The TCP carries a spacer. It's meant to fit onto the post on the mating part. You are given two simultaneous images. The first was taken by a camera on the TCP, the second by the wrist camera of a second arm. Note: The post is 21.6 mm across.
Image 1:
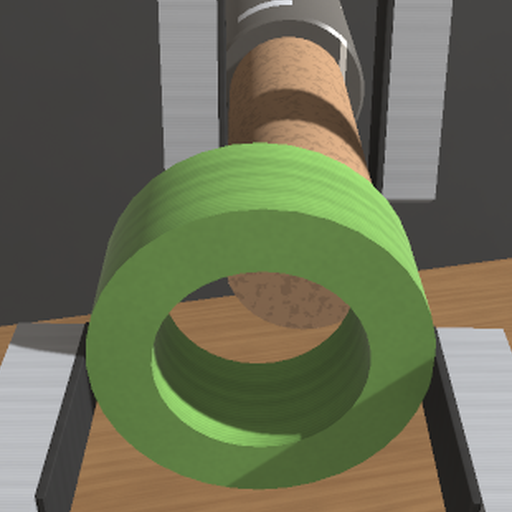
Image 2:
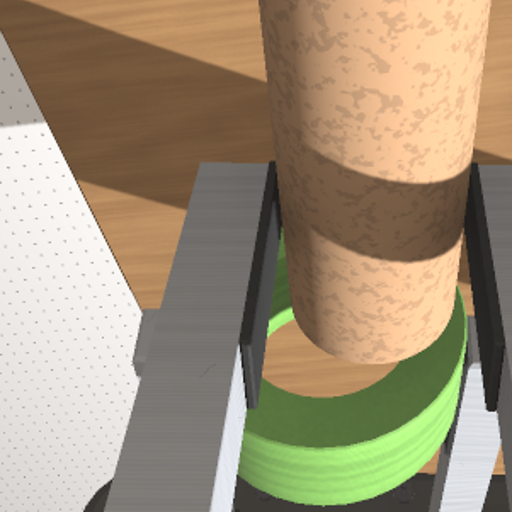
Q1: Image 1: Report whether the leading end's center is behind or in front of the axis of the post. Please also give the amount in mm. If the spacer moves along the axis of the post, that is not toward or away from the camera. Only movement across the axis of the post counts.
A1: In front, 0.5 mm
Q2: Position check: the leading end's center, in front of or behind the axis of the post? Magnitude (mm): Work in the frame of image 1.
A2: In front, 0.5 mm
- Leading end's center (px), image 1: [258, 286]
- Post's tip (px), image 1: [306, 262]
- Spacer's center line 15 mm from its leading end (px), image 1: [261, 358]
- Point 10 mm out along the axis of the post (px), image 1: [311, 304]
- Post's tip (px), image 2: [372, 292]
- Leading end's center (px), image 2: [325, 317]
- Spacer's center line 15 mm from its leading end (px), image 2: [328, 374]
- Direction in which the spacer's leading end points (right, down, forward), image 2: [0.00, -0.67, -0.74]
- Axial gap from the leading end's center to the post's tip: 5.9 mm
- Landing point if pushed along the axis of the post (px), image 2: [323, 292]
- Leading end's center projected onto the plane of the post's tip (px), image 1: [258, 262]
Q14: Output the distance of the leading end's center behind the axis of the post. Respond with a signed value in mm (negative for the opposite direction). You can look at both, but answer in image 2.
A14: 0.3
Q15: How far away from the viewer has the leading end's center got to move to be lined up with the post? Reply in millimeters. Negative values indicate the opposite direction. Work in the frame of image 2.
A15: -0.3
